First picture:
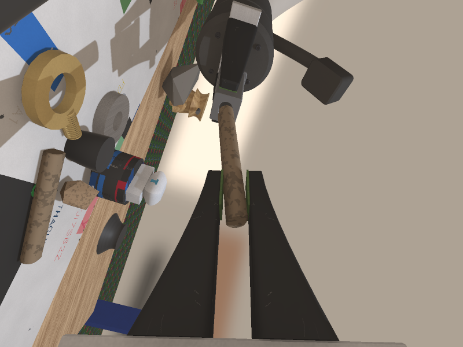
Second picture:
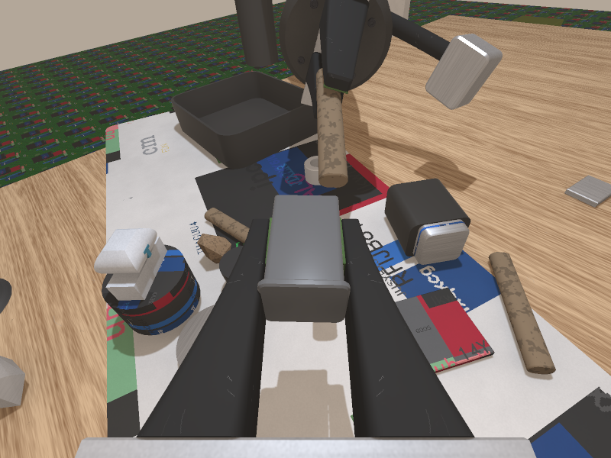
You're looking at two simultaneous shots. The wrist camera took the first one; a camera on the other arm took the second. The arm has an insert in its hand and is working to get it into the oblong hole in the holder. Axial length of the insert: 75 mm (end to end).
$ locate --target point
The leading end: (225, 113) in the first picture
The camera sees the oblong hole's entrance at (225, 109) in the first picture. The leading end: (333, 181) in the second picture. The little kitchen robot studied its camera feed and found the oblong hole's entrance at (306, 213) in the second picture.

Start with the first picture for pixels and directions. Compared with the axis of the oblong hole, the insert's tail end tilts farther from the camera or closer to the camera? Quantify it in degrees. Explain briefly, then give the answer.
Leading end at (225, 113)
50 mm back along its center line: (232, 175)
If it were straight, that would be at (213, 171)
The difference has a component of 2.0 px farther from the camera
At about 1.3 px/mm, that's 2.0 / 1.3 = 1.5 mm
Its tail end leans asin(1.5 / 50) = 2° that way, so its leading end points closer to the camera
So: farther, 2°
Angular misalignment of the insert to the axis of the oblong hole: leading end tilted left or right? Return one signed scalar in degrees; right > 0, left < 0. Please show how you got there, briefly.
Leading end at (225, 113)
50 mm back along its center line: (232, 175)
If it were straight, that would be at (213, 171)
The difference has a component of 18.8 px right
At about 2.0 px/mm, that's 18.8 / 2.0 = 9.4 mm
Its tail end leans asin(9.4 / 50) = 11° that way, so its leading end points left
So: -11
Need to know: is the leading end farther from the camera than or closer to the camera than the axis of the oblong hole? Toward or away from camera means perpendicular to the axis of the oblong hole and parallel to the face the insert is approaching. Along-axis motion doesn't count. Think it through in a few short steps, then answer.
The first picture: leading end at (225, 113), oblong hole at (225, 109)
The second picture: leading end at (333, 181), oblong hole at (306, 213)
Let g be the gap along the axis, d the offset away from the first picture's camera, and s the offset to the right in the first picture
s ≈ 0.6 mm
In the first picture it looks 2.0 mm out along the axis: 0.56 g + 0.83 d = 2.0
In the second picture it looks 14.1 mm out along the axis: 0.71 g + 0.03 d + 0.7 s = 14.1
Solving: g = 19.7 mm, d = -10.9 mm
So: closer
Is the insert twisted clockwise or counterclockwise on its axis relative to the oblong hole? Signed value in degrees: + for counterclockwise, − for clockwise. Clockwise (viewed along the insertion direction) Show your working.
Across its leading end, its midline runs from (219, 112) to (231, 113)
Matched to the oblong hole, that would run from (219, 112) to (231, 114)
So it's rolled about 2° counterclockwise
So: 2
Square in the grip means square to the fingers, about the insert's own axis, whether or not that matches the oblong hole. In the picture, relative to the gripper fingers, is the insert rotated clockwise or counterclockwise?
It's rotated clockwise.
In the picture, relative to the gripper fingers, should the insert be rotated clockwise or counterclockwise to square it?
It should be rotated counterclockwise.
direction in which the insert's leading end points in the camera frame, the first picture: [-0.08, -0.79, 0.61]
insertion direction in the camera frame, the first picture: [0.10, -0.75, 0.65]
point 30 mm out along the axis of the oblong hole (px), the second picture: (307, 166)
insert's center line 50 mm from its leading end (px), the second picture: (329, 105)
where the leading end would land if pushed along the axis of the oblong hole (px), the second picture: (335, 214)
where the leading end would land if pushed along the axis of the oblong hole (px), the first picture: (228, 96)
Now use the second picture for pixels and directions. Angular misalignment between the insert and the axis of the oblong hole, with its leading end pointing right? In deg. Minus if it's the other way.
1
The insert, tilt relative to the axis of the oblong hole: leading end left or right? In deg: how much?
right, 1°
